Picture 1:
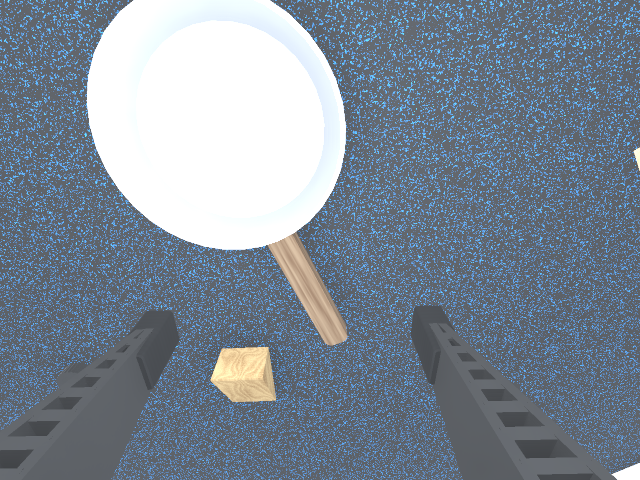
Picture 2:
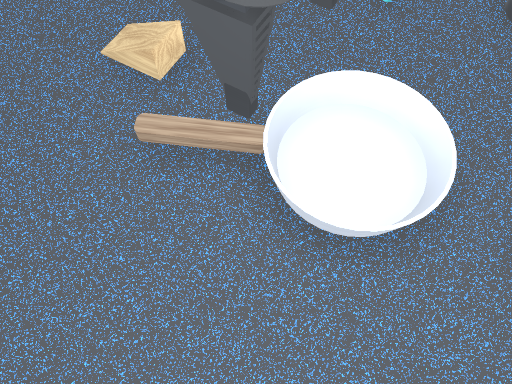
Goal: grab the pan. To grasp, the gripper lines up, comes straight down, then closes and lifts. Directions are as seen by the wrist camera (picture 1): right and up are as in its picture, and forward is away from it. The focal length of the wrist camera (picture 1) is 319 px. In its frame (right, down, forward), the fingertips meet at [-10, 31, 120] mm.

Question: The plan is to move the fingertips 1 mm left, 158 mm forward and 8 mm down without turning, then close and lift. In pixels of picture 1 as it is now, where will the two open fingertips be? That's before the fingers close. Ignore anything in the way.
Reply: [257, 285] and [358, 283]

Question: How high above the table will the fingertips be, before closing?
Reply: 24 mm

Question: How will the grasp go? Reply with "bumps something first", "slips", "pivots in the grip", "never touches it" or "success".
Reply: pivots in the grip

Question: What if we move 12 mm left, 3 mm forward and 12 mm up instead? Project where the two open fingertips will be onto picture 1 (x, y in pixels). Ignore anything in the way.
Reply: [150, 292] and [379, 288]

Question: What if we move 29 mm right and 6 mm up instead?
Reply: [255, 310] and [490, 305]
